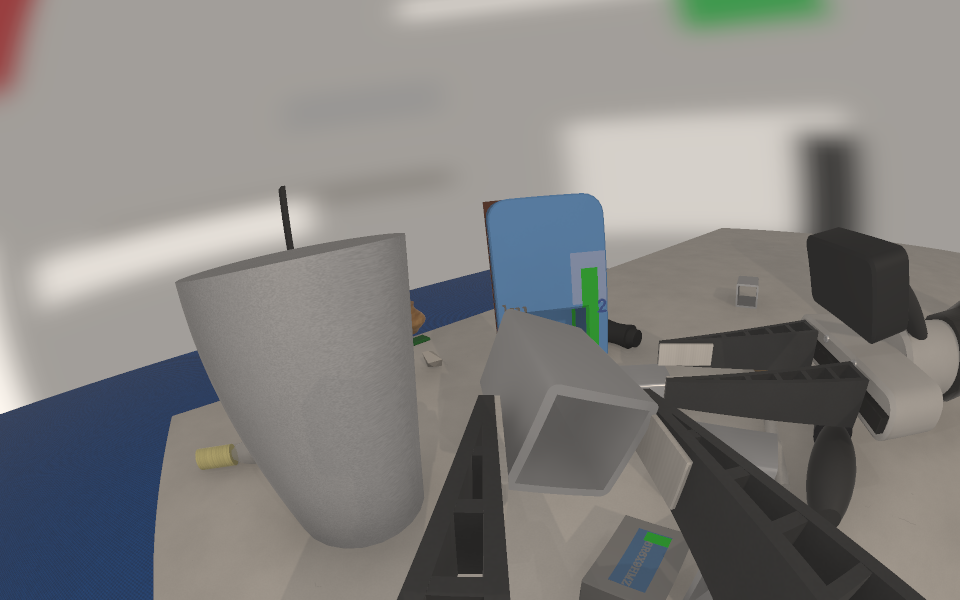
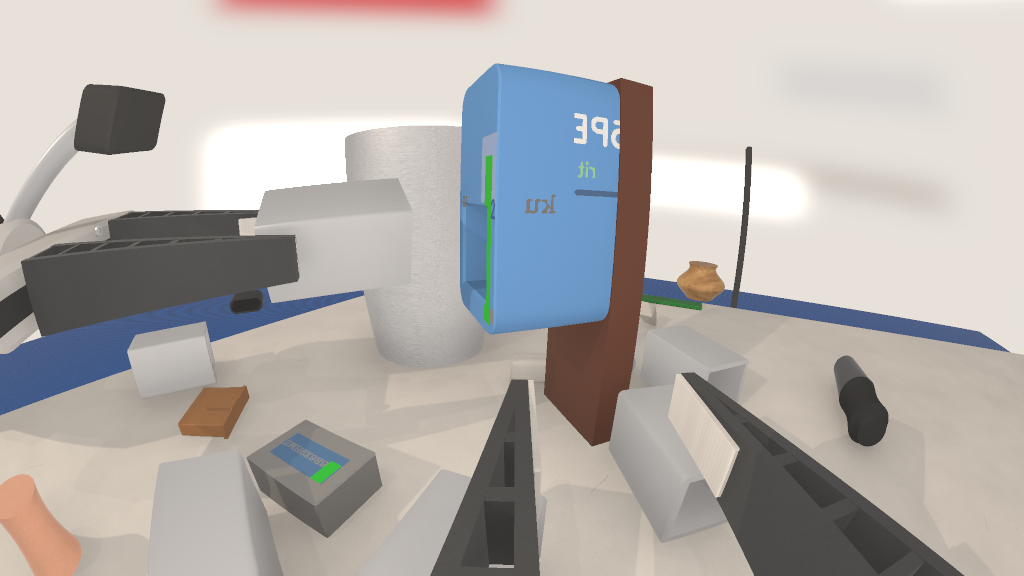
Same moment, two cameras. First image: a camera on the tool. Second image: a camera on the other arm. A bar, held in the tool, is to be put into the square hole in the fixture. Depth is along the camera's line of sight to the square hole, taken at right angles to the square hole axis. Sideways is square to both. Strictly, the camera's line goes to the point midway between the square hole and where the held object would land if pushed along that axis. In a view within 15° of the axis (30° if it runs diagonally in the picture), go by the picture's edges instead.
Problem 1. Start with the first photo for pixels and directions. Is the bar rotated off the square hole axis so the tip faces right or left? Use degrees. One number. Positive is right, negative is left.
-5
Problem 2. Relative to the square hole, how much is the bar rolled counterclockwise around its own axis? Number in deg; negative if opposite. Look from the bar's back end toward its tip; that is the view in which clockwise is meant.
-24
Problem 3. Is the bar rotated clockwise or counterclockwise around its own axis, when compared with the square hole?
Clockwise
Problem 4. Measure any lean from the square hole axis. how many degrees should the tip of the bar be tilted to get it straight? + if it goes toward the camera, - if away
-4°
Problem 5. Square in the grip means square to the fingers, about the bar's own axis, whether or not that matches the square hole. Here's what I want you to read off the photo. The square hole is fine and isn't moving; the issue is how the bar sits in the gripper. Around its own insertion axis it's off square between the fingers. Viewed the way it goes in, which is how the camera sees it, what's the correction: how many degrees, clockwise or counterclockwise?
18 degrees counterclockwise
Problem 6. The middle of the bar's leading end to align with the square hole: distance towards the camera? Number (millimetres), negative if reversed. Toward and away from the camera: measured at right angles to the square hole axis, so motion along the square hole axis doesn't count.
-10.1
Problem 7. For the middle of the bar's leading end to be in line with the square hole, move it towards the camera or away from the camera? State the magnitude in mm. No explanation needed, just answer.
Away, 10.1 mm
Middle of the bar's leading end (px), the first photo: x=532, y=358
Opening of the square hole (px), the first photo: x=552, y=347
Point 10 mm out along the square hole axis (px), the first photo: x=557, y=356
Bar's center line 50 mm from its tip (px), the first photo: x=582, y=447
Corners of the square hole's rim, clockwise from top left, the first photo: x=513, y=316, x=586, y=308, x=587, y=374, x=518, y=383
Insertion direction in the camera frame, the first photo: [0.00, -0.25, 0.97]
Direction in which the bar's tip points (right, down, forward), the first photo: [-0.11, -0.28, 0.95]
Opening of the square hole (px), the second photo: x=473, y=249
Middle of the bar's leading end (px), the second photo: x=403, y=229
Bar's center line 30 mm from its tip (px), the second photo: x=322, y=238
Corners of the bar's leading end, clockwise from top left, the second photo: x=397, y=176, x=413, y=211, x=411, y=286, x=395, y=242
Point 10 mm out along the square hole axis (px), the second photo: x=445, y=250
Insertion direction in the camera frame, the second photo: [0.93, -0.06, 0.36]
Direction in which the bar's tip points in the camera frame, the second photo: [0.89, -0.13, 0.44]
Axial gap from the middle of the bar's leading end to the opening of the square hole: 23.9 mm
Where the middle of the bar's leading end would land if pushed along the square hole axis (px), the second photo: x=465, y=227
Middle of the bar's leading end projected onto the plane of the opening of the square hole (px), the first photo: x=524, y=334
